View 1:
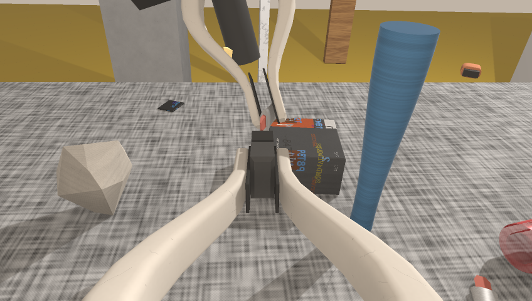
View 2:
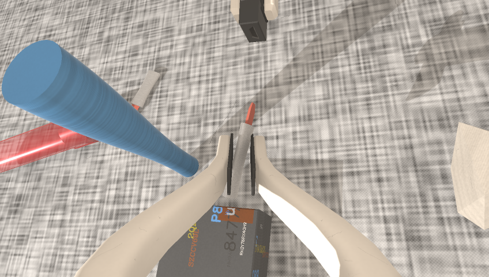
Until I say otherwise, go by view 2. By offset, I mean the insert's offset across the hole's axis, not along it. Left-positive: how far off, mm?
-1.1 mm
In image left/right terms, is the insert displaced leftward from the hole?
No
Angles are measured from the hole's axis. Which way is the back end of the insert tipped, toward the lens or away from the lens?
Away from the lens
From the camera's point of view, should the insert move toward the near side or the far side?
Toward the near side.
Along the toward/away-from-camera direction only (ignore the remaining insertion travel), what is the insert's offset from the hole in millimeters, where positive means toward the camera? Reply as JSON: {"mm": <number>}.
{"mm": -0.9}
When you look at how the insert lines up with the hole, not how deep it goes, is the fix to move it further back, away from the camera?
No
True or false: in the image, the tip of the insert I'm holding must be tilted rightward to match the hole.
False
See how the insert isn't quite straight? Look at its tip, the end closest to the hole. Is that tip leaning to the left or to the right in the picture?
Right
